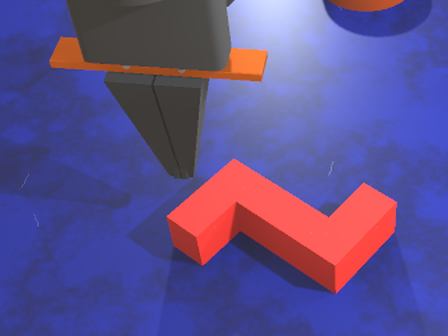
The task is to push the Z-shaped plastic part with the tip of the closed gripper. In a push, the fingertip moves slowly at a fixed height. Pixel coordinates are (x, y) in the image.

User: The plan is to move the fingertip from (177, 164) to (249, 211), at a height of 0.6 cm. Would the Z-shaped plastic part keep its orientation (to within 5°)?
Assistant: Yes
